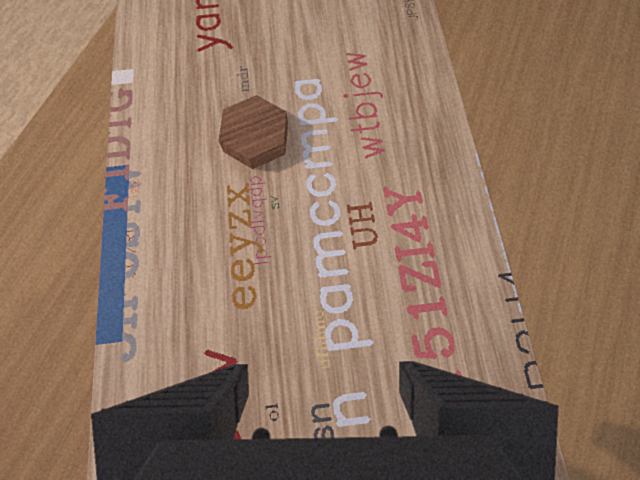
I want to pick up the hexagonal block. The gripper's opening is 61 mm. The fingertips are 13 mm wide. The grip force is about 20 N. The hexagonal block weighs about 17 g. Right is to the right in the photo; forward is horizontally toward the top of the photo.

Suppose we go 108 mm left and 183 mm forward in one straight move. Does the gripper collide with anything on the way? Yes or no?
No
